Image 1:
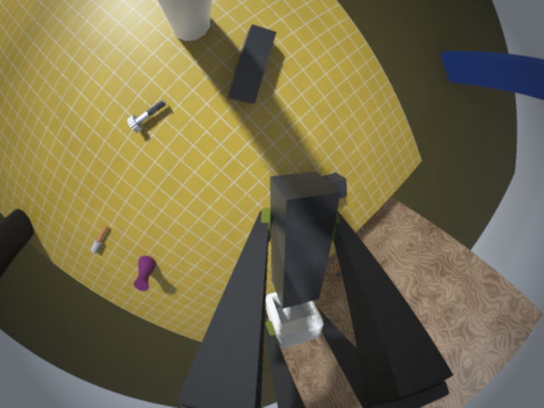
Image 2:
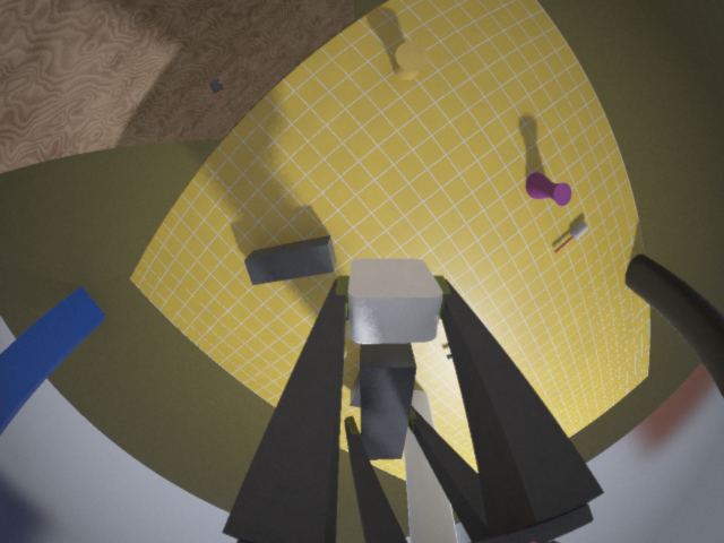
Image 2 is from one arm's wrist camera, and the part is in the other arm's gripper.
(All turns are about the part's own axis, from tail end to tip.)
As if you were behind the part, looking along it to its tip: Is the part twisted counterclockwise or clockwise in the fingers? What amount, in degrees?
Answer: 17° counterclockwise

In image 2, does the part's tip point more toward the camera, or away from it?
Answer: Toward

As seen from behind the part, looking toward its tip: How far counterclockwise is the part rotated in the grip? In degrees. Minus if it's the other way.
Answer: +17

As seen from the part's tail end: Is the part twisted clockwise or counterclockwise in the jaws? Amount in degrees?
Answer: 17° counterclockwise
